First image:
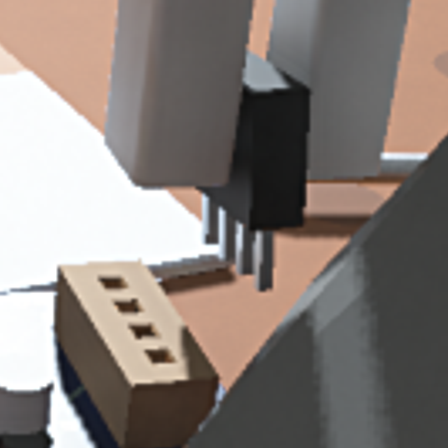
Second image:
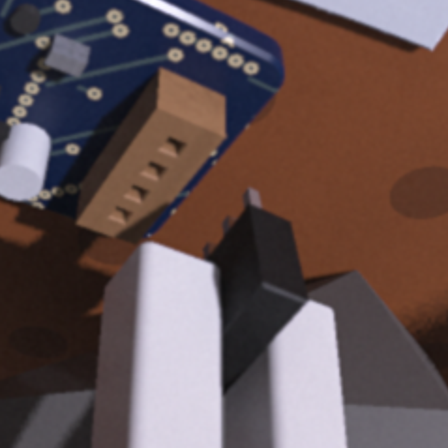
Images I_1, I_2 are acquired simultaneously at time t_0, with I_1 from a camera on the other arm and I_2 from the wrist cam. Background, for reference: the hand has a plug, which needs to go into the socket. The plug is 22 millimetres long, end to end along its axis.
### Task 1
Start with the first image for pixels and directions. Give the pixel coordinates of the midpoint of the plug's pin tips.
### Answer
[235, 265]
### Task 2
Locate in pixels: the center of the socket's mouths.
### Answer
[136, 318]
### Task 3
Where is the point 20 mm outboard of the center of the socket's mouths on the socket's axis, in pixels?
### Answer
[157, 144]
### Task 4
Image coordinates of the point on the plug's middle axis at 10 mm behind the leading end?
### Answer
[238, 173]
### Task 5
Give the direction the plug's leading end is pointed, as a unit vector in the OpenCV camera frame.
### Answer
[-0.02, 0.90, 0.44]
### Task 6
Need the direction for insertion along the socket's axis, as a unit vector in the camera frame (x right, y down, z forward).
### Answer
[-0.12, 0.81, 0.58]
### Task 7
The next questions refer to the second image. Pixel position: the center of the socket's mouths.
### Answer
[145, 182]
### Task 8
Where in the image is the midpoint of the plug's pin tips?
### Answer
[219, 234]
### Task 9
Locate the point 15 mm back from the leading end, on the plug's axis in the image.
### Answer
[229, 313]
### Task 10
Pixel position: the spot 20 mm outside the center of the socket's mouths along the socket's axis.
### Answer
[136, 305]
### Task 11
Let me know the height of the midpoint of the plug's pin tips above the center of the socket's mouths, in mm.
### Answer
5 mm
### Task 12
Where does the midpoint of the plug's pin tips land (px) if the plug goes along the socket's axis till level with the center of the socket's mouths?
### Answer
[219, 206]
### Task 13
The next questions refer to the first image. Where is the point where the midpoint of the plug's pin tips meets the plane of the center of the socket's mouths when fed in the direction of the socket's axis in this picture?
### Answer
[229, 306]
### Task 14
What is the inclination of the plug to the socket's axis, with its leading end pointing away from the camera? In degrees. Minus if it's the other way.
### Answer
-9
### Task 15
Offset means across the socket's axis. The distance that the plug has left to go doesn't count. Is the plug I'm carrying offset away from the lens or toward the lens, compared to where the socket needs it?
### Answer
It's offset away from the lens.
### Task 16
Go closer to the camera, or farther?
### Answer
Closer.
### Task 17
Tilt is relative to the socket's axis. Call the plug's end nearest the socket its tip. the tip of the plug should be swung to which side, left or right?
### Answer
left
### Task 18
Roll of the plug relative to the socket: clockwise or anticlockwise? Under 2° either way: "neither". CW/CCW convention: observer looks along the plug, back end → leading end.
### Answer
neither
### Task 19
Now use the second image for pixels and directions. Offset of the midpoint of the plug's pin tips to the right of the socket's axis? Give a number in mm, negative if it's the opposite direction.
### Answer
10
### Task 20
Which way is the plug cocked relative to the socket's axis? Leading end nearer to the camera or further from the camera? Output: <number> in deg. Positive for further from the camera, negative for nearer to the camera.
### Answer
11
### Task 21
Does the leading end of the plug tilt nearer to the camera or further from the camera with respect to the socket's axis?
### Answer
Further
